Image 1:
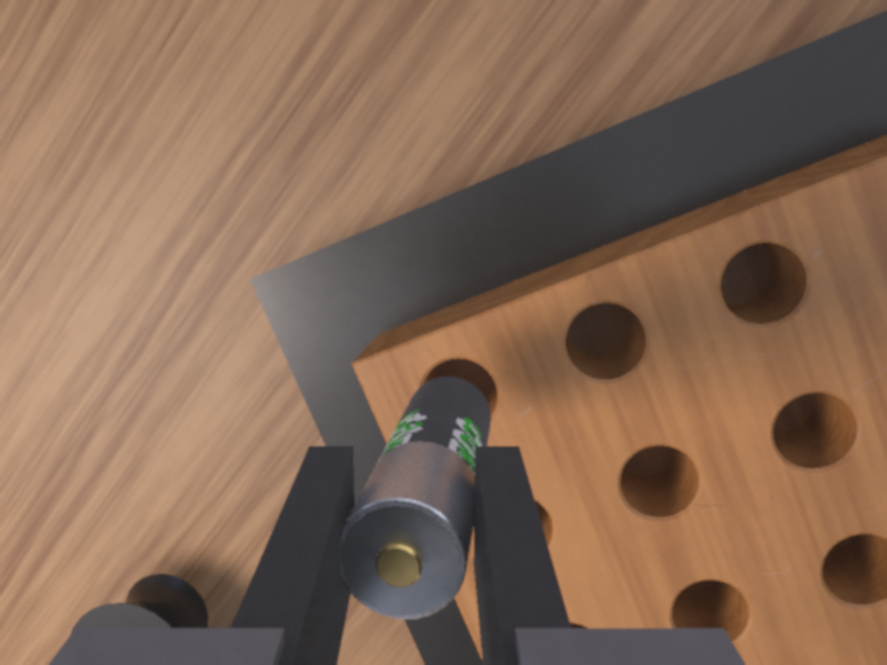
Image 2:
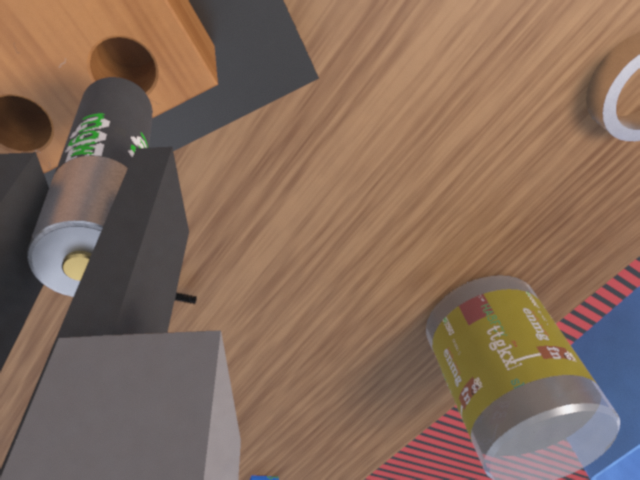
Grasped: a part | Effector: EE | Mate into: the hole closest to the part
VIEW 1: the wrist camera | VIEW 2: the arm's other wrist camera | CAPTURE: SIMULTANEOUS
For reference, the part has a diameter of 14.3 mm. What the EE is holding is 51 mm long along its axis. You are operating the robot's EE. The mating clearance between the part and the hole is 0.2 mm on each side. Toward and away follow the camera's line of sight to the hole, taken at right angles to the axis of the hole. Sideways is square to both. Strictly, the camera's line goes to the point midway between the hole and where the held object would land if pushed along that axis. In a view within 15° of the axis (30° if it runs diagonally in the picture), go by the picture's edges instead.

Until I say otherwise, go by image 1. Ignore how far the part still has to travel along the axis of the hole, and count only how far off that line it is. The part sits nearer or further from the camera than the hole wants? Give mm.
Nearer, 2 mm.
